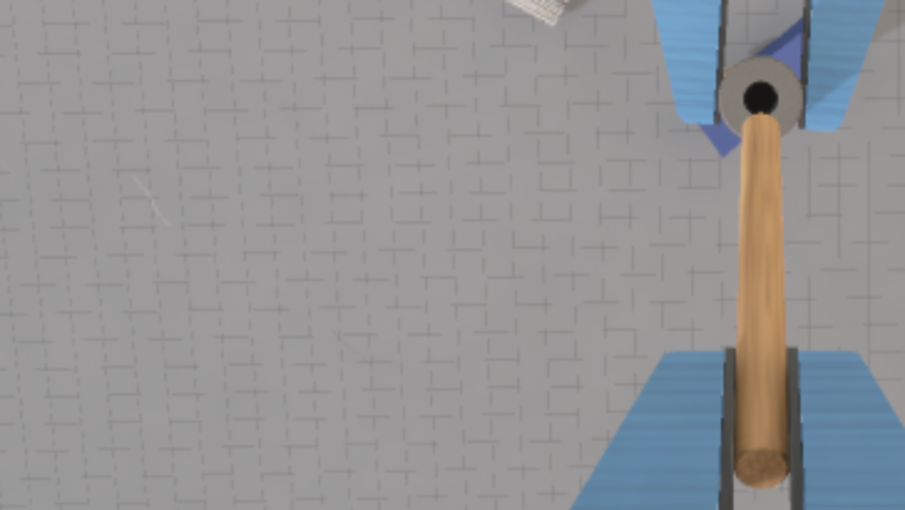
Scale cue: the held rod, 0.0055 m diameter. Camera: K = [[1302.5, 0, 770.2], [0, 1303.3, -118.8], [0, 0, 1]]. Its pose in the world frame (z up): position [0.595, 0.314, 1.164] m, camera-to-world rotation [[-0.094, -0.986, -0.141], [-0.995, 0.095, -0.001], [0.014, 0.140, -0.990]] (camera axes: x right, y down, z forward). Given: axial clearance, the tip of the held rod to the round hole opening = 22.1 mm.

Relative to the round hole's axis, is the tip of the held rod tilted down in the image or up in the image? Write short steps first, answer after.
Tip at (761, 129)
50 mm back along its center line: (761, 359)
If it were straight, that would be at (761, 147)
The difference has a component of 218.7 px down in the image
At about 9.55 px/mm, that's 218.7 / 9.55 = 22.9 mm
Its rear end leans asin(22.9 / 50) = 27° that way, so its tip points up in the image
So: up

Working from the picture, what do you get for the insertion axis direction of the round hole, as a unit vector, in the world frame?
[-0.29, 0.02, -0.96]

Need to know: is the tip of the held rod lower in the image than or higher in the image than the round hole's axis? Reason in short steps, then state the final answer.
Tip at (761, 129), round hole at (760, 98)
Gap along the axis ≈ 22.1 mm
Pushed straight in, it lands at (760, 124)
Its miss has a component of 25.3 px down in the image
Scale that way ≈ 6.26 px/mm
Offset = 25.3 / 6.26 = 4.0 mm
So: lower

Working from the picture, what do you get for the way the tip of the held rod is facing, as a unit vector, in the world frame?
[0.18, -0.02, -0.98]

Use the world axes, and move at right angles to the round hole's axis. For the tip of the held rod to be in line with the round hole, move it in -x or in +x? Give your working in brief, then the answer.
Move right ≈ 0.0 mm, along [-0.10, -1.00, 0.01]
Move down in the image ≈ -4.0 mm, along [-0.95, 0.09, 0.29]
x: 0.0 × -0.1 + -4.0 × -0.95 = 3.8 mm
So: +x

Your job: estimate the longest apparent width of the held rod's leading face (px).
38 px

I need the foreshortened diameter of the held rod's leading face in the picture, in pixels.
33 px

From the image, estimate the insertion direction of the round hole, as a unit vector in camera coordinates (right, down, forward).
[-0.01, 0.15, 0.99]

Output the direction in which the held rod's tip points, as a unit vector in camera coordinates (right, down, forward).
[-0.01, -0.32, 0.95]
